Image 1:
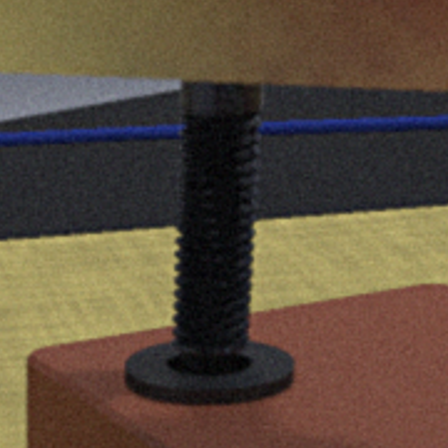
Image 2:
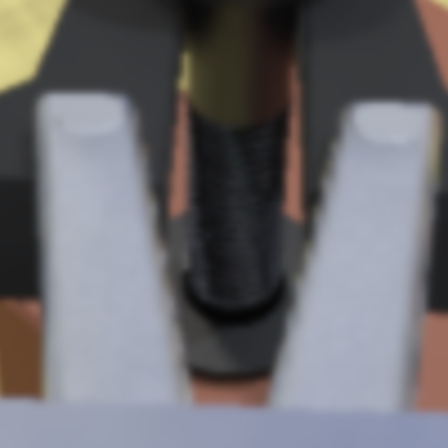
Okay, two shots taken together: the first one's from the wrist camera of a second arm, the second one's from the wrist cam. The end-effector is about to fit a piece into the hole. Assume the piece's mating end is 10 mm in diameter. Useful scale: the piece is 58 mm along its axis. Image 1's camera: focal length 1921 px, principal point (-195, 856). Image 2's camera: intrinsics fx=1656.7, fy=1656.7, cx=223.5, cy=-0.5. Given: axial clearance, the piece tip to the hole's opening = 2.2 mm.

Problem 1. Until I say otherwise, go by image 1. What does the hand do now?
It's lined up and straight, so push it straight in.
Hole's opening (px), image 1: (209, 362)
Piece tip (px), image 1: (210, 345)
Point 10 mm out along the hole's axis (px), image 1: (212, 283)
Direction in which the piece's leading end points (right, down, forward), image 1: [0.06, 0.85, 0.52]
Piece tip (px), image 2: (233, 270)
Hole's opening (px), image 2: (233, 283)
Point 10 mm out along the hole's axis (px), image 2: (235, 225)
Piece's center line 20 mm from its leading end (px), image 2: (237, 146)
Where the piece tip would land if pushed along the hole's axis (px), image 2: (233, 282)
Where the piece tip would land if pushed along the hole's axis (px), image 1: (209, 362)
